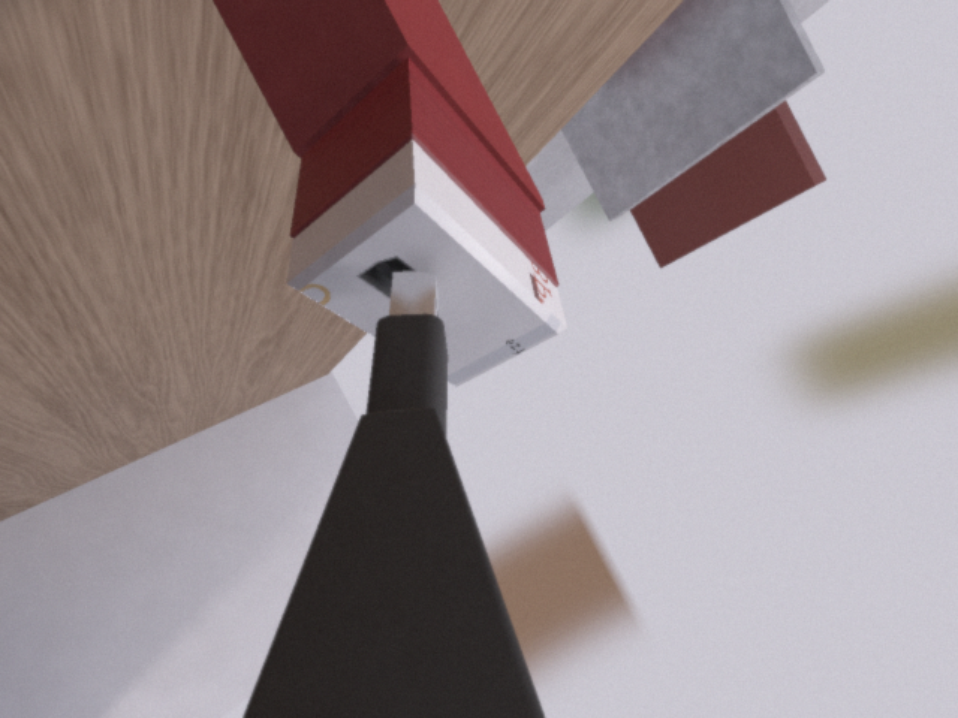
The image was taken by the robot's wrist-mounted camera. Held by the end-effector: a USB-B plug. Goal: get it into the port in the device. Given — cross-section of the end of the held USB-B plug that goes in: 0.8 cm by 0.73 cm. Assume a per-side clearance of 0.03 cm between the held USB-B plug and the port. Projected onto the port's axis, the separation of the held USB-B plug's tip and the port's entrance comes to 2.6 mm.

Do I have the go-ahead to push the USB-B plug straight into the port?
No. Swing the USB-B plug's back end 5° right, pivoting on its leading end. Twist it 36° counterclockwise, as seen from its back end. Shift the USB-B plug 4 mm left. Then slide it straight in.
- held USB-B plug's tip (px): [417, 286]
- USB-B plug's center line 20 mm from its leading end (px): [411, 378]
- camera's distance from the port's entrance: 9.9 cm
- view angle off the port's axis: 45°
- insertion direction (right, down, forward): [-0.11, -0.82, 0.57]
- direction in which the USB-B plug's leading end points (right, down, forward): [-0.03, -0.82, 0.57]
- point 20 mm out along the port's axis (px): [393, 366]
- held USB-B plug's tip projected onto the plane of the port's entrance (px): [416, 276]
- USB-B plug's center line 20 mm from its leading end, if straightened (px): [421, 377]
